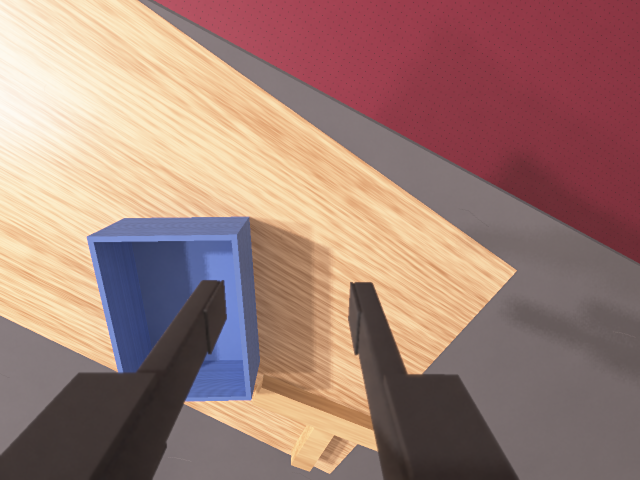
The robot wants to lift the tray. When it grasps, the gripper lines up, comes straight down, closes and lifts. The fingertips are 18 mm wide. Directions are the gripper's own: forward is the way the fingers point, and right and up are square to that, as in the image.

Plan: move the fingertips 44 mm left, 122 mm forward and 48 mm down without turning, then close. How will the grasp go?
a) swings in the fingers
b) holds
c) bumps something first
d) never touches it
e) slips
b

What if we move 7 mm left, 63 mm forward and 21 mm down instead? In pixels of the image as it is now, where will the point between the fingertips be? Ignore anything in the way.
[283, 280]

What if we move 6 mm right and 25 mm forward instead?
[303, 276]

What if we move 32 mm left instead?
[211, 299]

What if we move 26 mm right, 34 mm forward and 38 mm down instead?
[339, 332]

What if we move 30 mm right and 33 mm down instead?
[354, 364]

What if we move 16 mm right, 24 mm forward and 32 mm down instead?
[322, 332]

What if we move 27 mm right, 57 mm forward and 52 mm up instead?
[344, 162]

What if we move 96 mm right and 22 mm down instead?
[501, 345]
